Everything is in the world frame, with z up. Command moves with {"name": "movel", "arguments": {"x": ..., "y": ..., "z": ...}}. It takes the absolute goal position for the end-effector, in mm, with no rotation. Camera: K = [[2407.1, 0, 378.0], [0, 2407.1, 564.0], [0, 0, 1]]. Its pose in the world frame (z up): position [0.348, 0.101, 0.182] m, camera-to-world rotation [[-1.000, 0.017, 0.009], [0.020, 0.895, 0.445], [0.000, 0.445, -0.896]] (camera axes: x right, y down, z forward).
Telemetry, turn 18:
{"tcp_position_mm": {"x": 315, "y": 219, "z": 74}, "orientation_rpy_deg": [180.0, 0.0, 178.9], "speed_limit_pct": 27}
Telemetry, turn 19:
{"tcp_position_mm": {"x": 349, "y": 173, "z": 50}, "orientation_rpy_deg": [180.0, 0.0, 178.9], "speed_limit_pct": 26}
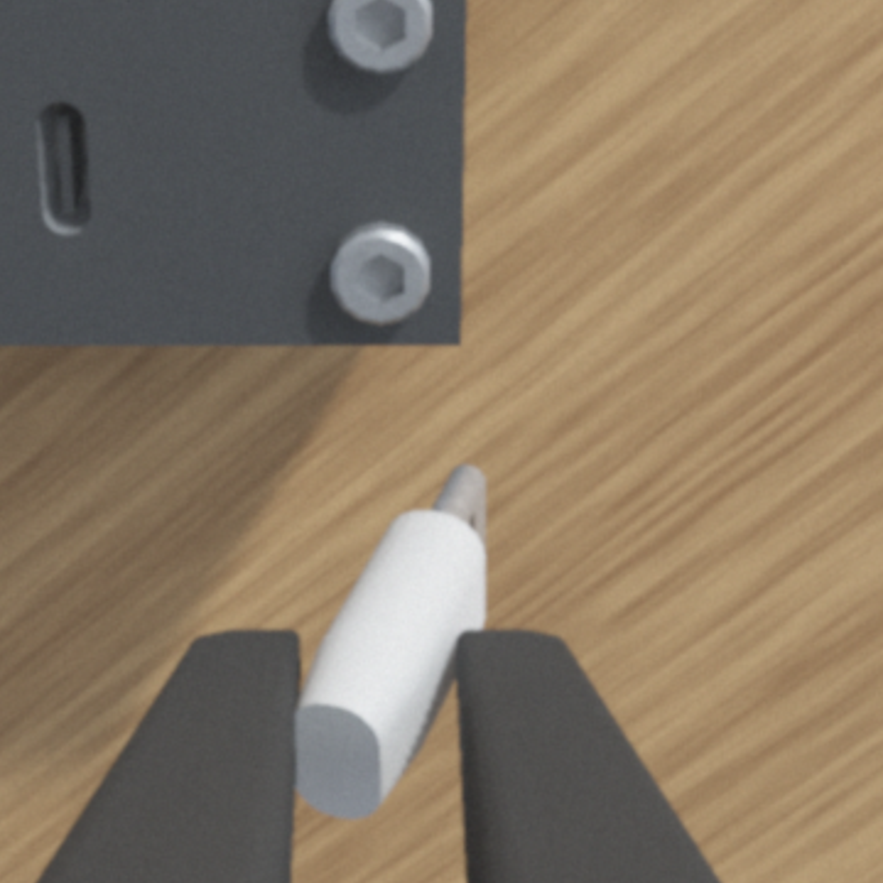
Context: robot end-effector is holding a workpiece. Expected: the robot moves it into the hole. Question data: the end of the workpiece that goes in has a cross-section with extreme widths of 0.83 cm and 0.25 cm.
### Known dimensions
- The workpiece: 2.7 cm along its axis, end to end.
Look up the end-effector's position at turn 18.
{"x": 315, "y": 219, "z": 74}

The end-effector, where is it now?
{"x": 349, "y": 173, "z": 50}

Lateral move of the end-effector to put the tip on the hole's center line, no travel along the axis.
{"name": "movel", "arguments": {"x": 375, "y": 151, "z": 50}}
